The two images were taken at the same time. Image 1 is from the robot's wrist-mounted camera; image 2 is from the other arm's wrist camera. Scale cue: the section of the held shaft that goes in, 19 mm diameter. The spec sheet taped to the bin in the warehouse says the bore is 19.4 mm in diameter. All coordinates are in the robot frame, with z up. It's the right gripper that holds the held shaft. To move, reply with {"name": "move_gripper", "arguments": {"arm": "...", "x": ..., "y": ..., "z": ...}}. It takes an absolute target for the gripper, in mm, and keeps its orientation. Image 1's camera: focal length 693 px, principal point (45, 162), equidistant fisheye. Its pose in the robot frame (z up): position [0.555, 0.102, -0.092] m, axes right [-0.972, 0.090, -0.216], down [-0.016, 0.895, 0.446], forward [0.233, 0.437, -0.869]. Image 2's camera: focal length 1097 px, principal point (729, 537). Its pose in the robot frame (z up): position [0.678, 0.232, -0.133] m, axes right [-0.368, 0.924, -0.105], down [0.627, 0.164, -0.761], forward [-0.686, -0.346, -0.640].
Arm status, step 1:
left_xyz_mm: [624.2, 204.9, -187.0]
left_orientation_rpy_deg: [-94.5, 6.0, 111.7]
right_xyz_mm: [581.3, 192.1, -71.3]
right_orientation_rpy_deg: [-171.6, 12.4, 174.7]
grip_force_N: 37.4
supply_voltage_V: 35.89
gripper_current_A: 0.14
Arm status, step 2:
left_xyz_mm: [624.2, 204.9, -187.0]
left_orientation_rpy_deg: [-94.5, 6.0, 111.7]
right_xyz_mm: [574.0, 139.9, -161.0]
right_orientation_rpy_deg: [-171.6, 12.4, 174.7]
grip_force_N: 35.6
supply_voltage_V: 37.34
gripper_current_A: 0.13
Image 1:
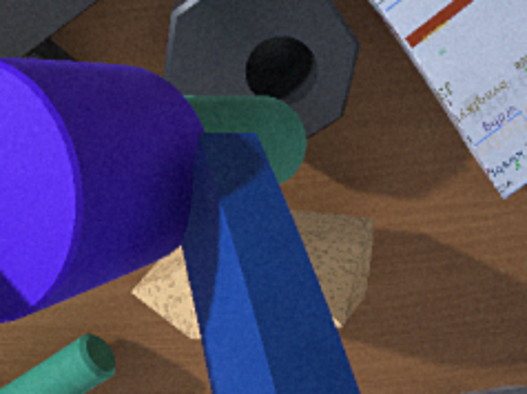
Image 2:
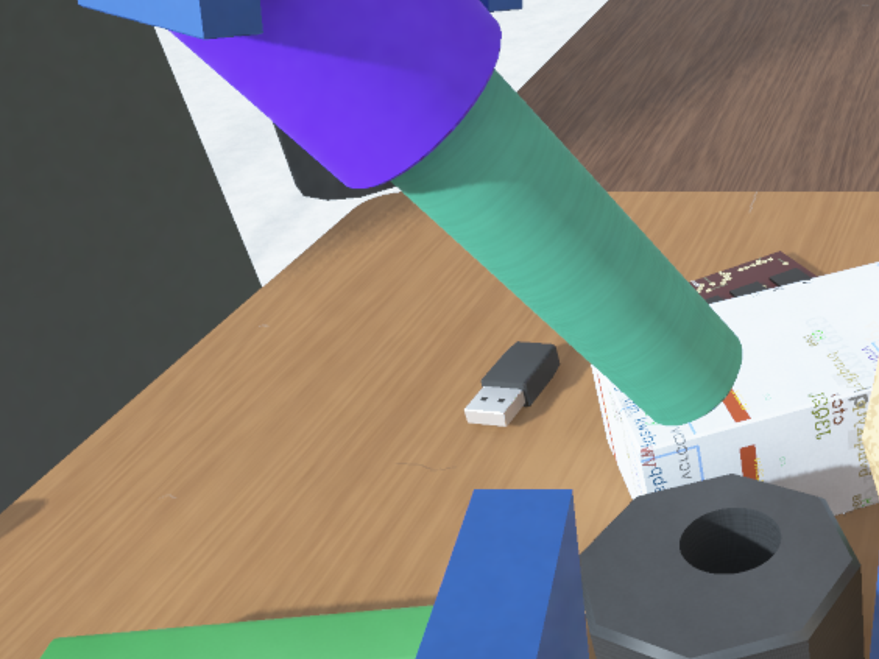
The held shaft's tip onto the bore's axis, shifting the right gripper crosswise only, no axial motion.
{"name": "move_gripper", "arguments": {"arm": "right", "x": 566.9, "y": 138.0, "z": -161.0}}
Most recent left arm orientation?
[-94.5, 6.0, 111.7]
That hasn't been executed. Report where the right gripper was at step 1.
[581.3, 192.1, -71.3]
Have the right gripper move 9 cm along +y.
{"name": "move_gripper", "arguments": {"arm": "right", "x": 574.0, "y": 229.9, "z": -161.0}}
